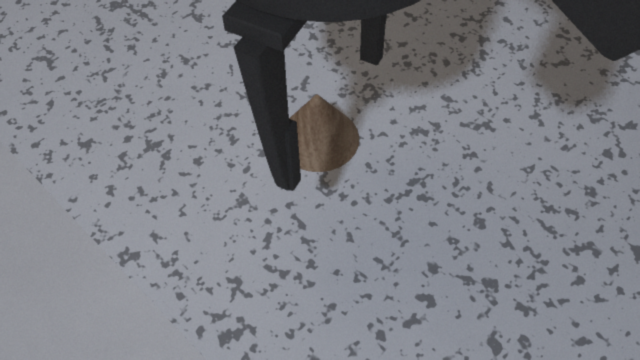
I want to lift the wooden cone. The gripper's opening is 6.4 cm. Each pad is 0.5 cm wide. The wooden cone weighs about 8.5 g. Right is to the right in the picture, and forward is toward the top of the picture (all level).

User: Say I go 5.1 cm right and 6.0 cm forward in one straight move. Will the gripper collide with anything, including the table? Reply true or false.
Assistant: false
